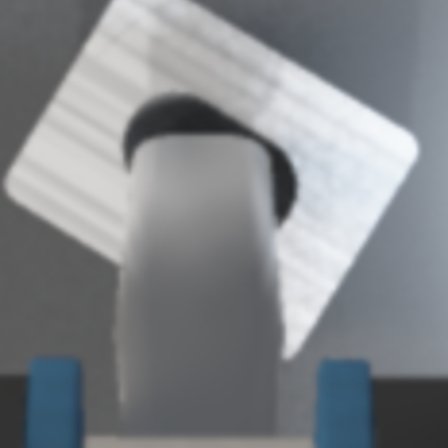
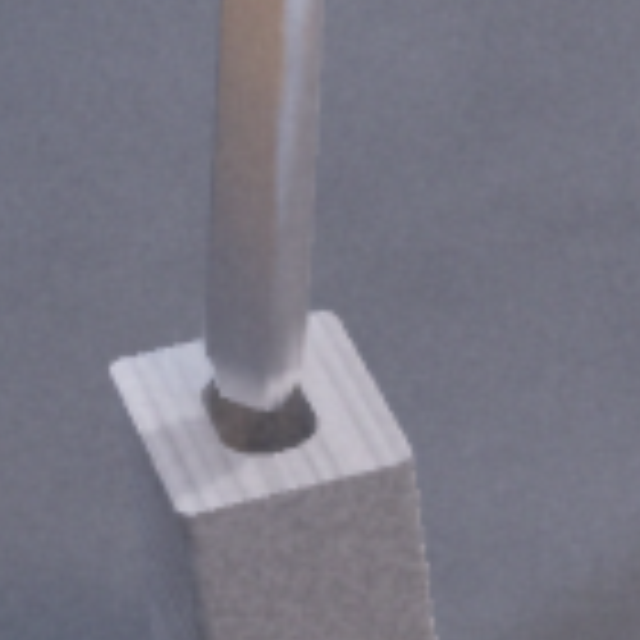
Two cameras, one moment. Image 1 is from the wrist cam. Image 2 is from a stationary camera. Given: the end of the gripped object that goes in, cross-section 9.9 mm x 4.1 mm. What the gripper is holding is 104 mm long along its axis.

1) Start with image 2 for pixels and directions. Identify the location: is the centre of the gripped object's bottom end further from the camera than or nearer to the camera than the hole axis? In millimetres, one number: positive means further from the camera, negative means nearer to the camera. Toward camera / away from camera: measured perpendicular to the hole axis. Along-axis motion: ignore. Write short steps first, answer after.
Leading end at (251, 400), hole at (258, 409)
Gap along the axis ≈ 1.7 mm
Pushed straight in, it lands at (254, 418)
Its miss has a component of 7.7 px nearer to the camera
Scale that way ≈ 6.6 px/mm
Offset = 7.7 / 6.6 = 1.2 mm
=> -1.2
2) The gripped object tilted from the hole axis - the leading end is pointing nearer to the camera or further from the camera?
Nearer
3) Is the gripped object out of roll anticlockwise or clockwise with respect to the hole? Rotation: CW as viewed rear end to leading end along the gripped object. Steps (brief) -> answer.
Across its leading end, its midline runs from (225, 391) to (277, 409)
Matched to the hole, that would run from (242, 389) to (260, 411)
So it's rolled about 31° anticlockwise
=> Anticlockwise
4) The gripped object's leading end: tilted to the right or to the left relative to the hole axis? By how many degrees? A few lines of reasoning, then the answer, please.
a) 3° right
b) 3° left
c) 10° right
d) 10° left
Leading end at (251, 400)
30 mm back along its center line: (269, 36)
If it were straight, that would be at (204, 74)
The difference has a component of 70.5 px to the right
At about 12.94 px/mm, that's 70.5 / 12.94 = 5.4 mm
Its rear end leans asin(5.4 / 30) = 10° that way, so its leading end points to the left
=> d
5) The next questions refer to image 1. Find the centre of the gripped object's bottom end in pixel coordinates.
(201, 150)
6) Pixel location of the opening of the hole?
(210, 166)
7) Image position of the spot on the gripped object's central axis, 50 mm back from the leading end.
(199, 406)
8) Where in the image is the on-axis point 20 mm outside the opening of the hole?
(191, 160)
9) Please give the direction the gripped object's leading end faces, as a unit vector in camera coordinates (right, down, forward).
[0.00, -0.31, 0.95]
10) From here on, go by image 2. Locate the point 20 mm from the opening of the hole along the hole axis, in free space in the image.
(228, 196)
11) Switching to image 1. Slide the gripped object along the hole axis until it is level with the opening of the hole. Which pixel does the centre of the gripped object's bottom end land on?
(202, 151)
